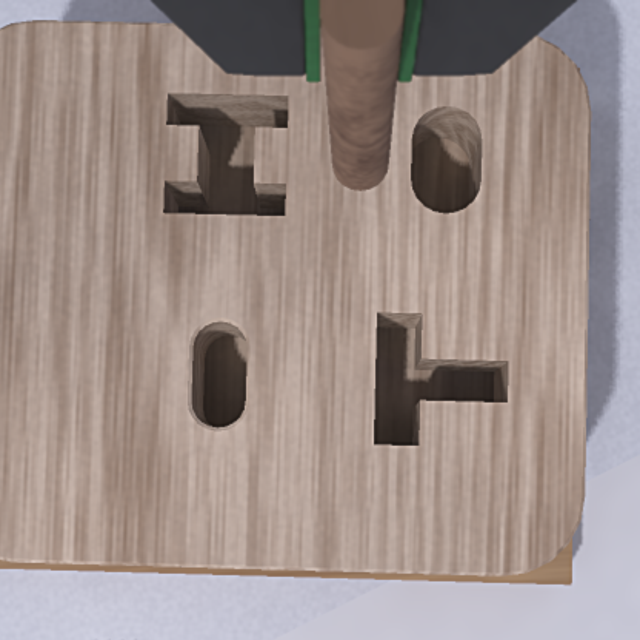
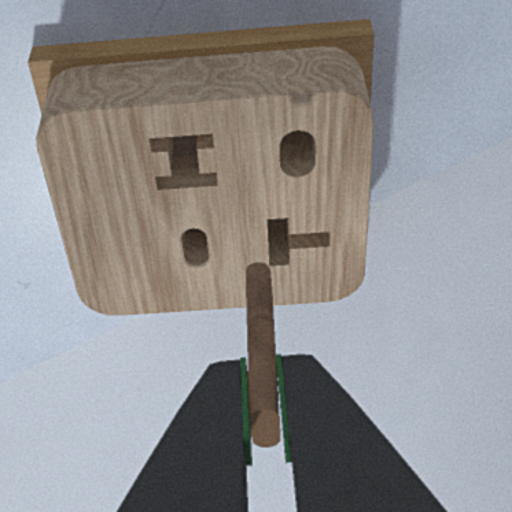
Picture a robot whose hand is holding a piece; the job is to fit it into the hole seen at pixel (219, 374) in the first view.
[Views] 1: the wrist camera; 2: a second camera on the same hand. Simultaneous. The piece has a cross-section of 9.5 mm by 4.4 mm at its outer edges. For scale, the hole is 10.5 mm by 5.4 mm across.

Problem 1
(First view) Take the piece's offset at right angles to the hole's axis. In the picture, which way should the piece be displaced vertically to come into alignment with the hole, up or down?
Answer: Down
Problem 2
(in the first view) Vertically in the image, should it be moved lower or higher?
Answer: Lower
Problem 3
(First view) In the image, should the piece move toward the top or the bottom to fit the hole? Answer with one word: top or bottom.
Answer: bottom
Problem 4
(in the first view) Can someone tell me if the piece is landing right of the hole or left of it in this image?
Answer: It's landing right of it.
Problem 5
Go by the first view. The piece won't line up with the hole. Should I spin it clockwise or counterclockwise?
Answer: Spin it 1.6° clockwise.
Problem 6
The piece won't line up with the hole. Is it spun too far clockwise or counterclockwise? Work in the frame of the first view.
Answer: It's spun 1.6° too far counterclockwise.
